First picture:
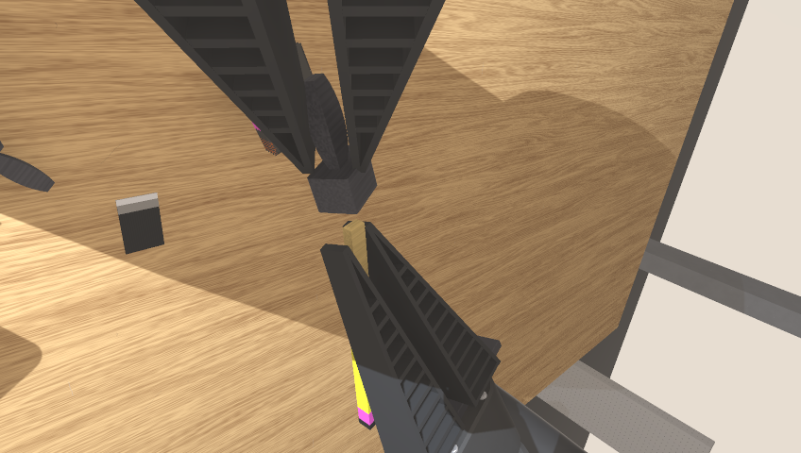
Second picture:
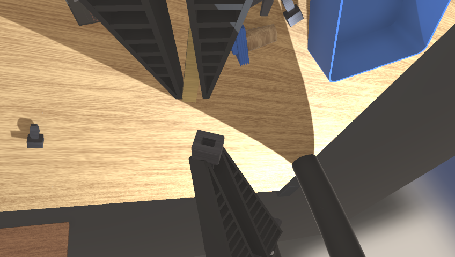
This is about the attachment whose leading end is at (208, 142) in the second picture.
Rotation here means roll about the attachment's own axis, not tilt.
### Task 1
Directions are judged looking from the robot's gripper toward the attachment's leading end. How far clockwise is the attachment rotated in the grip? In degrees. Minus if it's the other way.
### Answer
+22

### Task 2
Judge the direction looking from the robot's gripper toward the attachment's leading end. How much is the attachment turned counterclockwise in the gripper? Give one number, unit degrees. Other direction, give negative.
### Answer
-22

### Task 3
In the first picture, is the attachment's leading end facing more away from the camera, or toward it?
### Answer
away
